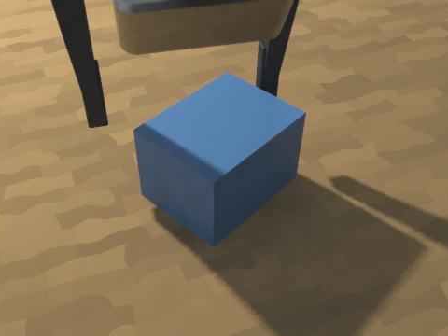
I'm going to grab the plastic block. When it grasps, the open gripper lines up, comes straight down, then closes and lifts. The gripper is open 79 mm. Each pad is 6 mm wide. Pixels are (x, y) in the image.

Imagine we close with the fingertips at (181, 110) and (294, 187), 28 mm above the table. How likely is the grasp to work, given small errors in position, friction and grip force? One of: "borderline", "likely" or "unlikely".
likely
